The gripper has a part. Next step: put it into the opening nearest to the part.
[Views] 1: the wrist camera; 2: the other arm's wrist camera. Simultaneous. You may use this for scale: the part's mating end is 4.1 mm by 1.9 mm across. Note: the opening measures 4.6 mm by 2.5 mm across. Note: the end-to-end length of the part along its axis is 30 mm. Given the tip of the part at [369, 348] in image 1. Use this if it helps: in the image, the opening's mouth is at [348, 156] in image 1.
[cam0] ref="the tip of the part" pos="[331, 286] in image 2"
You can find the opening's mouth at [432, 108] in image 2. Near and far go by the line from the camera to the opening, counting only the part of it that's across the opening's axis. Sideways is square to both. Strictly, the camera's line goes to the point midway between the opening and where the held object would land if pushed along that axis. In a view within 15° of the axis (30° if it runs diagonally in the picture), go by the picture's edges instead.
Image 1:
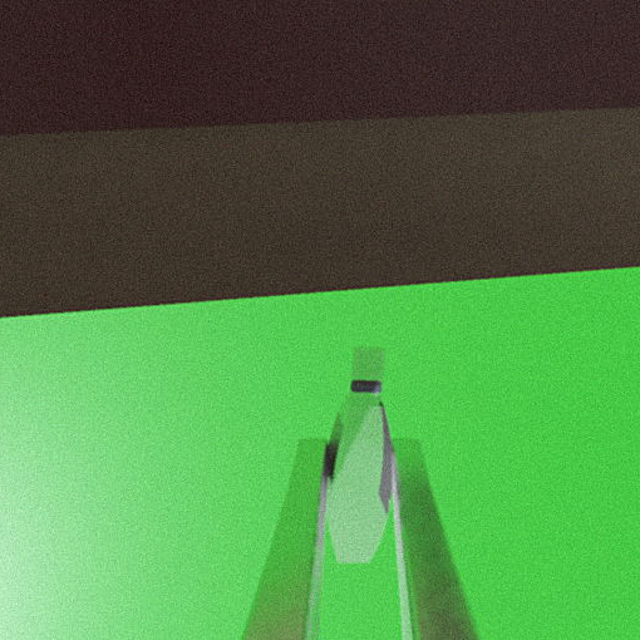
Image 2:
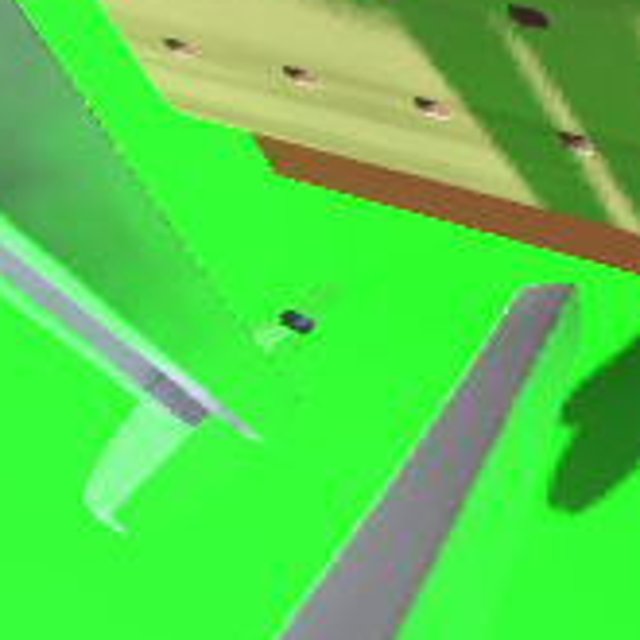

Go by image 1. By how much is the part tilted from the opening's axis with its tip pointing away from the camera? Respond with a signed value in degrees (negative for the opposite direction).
4
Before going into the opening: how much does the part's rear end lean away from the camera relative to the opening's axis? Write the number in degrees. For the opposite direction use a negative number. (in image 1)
-4
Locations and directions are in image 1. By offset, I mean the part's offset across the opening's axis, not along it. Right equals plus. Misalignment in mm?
2 mm
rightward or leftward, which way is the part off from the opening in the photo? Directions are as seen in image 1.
rightward
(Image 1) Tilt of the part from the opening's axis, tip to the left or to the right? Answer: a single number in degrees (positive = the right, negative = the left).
5
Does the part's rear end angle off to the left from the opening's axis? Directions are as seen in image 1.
yes
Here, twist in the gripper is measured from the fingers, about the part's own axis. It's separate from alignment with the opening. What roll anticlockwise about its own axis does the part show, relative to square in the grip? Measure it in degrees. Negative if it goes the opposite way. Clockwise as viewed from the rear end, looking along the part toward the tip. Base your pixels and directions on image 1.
-9
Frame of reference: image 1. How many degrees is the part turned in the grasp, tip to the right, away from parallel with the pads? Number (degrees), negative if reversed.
5
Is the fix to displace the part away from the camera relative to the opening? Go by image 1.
No
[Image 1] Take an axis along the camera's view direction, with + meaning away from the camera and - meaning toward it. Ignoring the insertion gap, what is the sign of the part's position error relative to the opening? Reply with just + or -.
+
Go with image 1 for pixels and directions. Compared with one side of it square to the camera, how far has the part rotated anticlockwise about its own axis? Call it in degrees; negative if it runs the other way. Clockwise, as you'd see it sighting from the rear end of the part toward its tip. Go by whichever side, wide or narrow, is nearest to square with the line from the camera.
-12
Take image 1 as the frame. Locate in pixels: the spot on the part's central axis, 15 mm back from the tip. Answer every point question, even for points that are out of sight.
[359, 457]
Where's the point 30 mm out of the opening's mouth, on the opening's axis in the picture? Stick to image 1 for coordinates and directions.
[351, 402]
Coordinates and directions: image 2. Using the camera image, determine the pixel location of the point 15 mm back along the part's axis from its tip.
[224, 396]
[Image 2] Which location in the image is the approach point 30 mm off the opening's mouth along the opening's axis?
[265, 317]
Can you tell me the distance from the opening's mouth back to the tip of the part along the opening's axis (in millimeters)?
24
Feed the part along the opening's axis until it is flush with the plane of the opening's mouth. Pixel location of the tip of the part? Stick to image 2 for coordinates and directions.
[457, 125]
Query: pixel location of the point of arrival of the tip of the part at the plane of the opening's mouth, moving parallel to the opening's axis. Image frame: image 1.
[369, 153]
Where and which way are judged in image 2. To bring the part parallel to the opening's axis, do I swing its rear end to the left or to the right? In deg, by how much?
6 degrees right
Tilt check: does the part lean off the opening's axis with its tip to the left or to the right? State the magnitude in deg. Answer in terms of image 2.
6 degrees right
